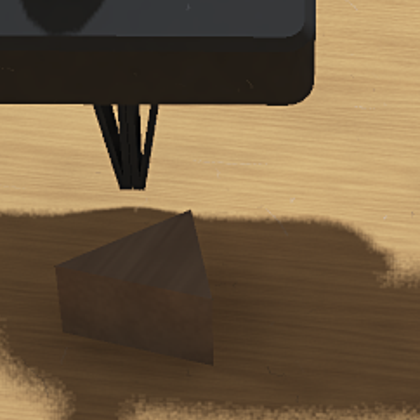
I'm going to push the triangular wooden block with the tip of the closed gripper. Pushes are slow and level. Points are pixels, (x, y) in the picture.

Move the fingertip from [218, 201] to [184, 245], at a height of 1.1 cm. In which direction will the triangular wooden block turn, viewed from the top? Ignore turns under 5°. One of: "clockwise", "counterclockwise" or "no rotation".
no rotation

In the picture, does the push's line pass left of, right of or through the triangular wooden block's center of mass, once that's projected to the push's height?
Through it

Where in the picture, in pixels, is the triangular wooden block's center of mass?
[155, 289]

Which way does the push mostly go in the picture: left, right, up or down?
down
